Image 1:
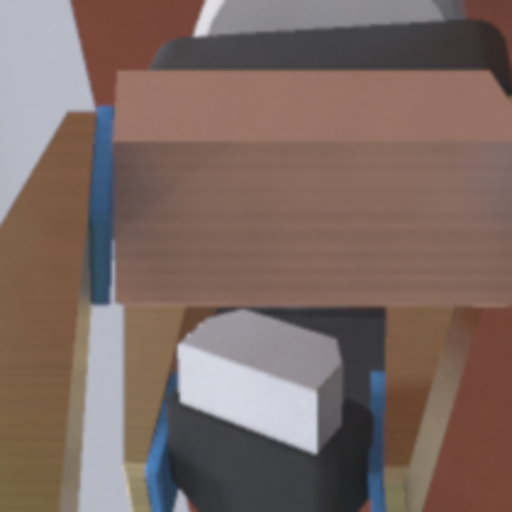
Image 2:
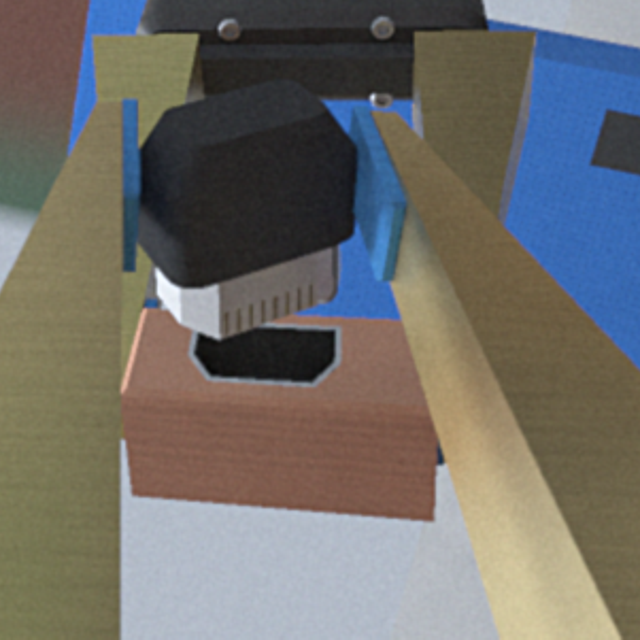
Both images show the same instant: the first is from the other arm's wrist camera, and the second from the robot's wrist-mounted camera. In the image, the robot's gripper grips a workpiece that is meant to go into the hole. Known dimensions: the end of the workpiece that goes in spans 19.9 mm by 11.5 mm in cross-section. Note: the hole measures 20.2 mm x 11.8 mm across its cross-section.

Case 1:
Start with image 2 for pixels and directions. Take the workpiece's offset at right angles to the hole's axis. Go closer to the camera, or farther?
Farther.
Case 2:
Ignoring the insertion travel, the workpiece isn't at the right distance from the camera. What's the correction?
Move it farther from the camera.
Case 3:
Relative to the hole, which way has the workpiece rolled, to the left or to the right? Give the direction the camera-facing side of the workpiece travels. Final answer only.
right
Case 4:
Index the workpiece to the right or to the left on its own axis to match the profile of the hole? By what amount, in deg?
left, 34.1°
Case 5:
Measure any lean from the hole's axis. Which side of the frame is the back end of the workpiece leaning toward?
Right
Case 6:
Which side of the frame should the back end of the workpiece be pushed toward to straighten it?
Left
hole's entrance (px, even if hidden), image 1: (287, 264)
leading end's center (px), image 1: (267, 344)
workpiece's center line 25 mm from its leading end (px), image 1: (268, 501)
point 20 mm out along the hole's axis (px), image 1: (281, 409)
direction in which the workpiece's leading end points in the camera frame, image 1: [-0.05, -0.93, -0.37]
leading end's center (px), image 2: (246, 298)
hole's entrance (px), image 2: (263, 352)
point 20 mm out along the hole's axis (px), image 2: (258, 237)
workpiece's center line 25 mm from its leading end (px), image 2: (244, 129)
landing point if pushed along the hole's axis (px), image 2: (252, 405)
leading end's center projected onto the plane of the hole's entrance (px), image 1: (272, 219)
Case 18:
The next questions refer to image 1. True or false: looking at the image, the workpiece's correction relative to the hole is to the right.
True
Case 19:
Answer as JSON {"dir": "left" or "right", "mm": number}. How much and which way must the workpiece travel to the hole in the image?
{"dir": "right", "mm": 2.0}
